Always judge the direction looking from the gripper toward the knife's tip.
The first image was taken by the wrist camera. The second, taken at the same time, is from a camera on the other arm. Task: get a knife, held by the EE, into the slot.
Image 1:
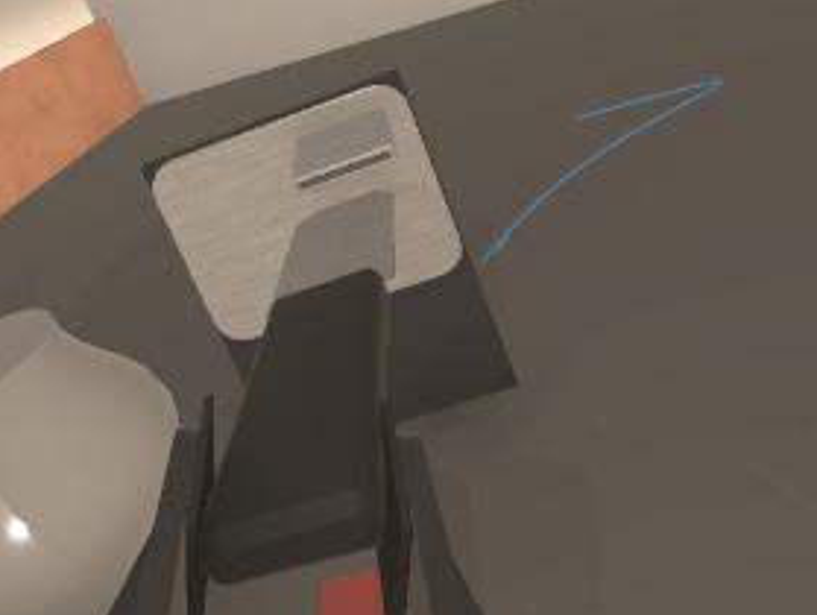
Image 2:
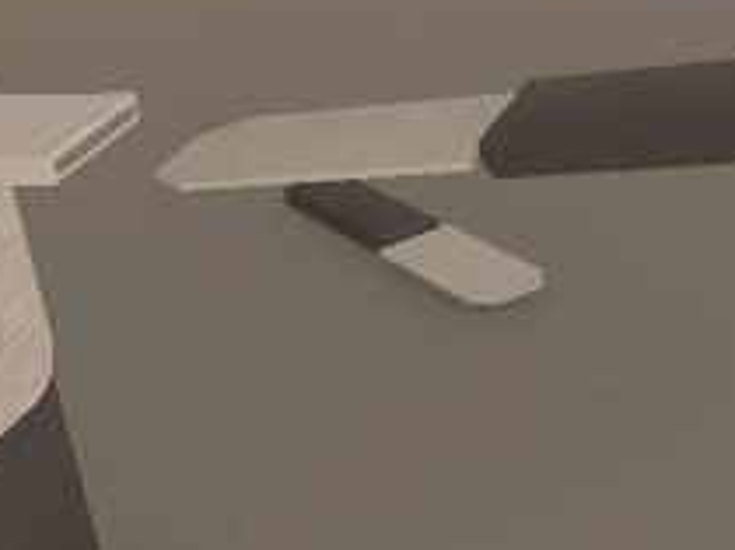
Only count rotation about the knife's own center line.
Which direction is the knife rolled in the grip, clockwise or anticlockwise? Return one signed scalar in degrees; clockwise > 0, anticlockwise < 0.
-25
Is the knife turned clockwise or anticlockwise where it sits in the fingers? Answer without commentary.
anticlockwise
